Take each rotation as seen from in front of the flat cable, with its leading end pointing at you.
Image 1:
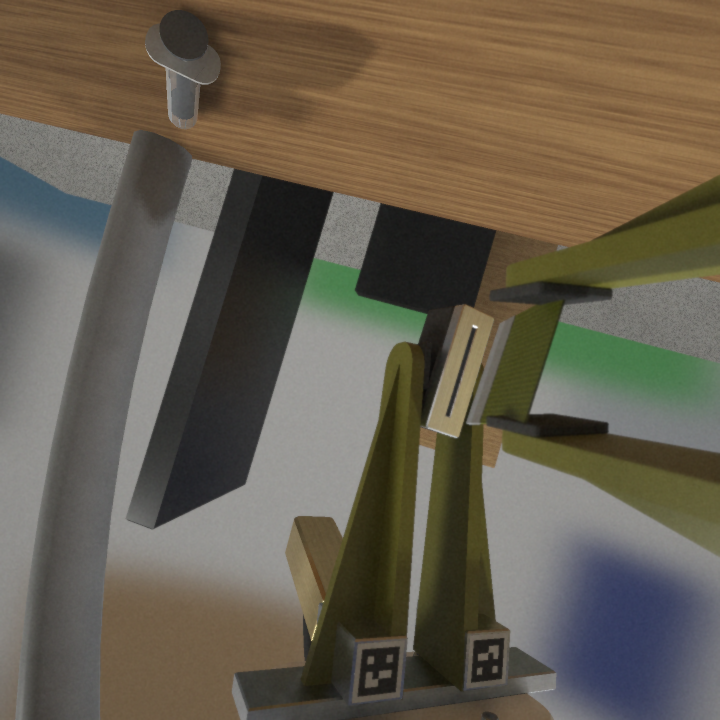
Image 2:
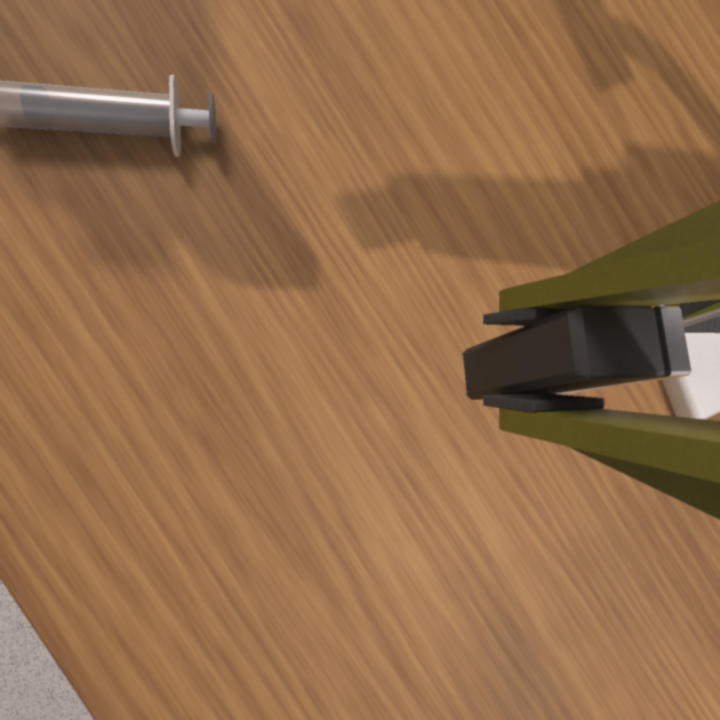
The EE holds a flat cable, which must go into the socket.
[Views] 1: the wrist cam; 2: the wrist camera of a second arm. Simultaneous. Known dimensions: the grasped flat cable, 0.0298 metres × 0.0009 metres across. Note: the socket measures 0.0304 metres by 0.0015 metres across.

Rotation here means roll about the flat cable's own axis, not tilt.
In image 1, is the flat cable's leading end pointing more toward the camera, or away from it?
away
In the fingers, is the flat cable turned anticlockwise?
yes
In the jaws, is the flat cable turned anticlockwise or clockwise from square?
anticlockwise
